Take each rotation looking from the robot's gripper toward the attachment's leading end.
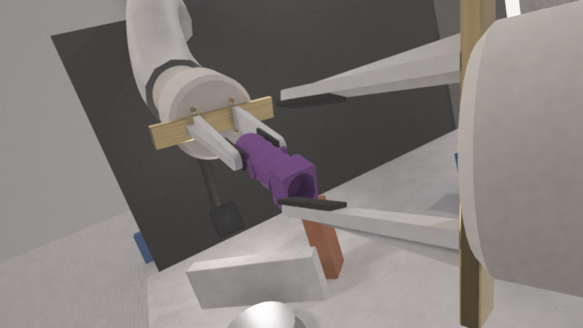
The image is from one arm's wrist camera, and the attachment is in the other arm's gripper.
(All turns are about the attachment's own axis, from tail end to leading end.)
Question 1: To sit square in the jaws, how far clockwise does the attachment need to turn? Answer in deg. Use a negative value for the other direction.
-4
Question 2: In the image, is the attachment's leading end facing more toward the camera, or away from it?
toward
